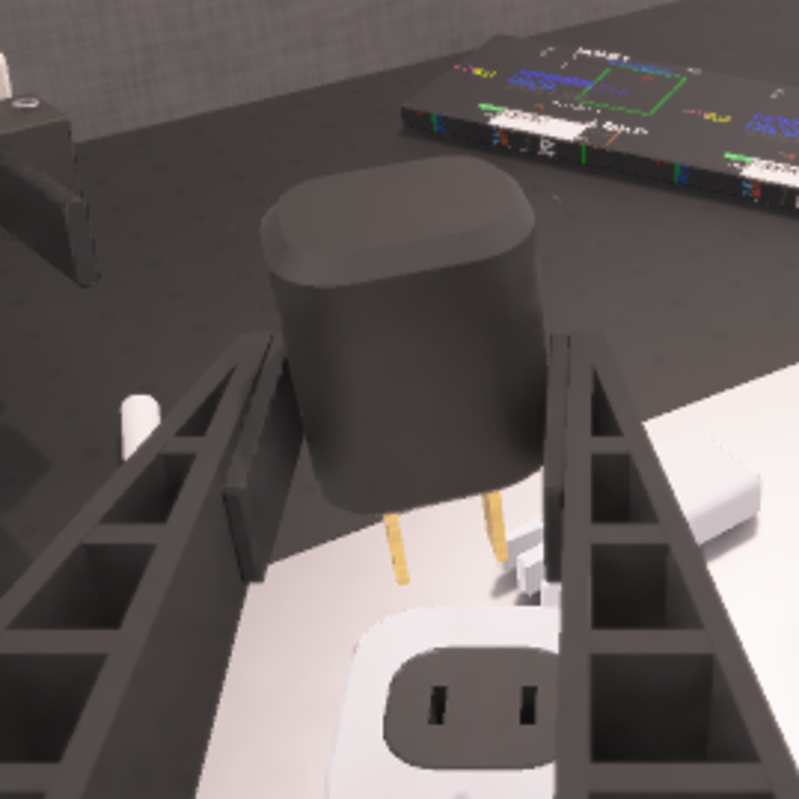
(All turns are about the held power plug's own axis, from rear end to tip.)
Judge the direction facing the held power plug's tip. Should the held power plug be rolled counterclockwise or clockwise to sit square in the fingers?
Counterclockwise
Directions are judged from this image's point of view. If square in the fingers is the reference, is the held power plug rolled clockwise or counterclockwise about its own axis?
Counterclockwise
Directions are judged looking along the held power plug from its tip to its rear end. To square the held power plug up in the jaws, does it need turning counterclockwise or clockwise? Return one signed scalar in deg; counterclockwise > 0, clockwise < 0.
16
